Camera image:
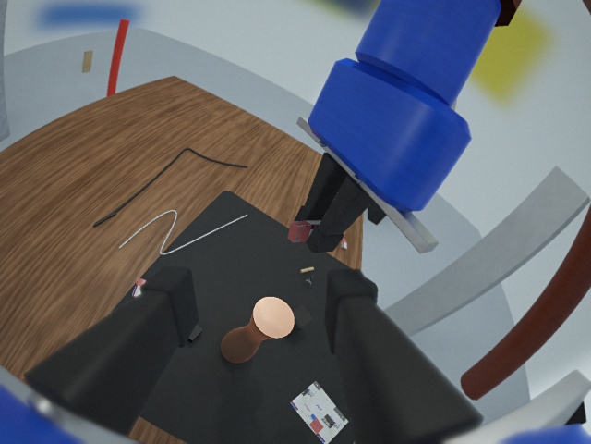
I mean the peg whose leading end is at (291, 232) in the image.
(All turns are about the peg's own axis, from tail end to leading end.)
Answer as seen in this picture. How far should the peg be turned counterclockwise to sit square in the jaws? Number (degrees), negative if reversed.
-18

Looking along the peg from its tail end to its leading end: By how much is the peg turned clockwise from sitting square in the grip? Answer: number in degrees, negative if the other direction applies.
18
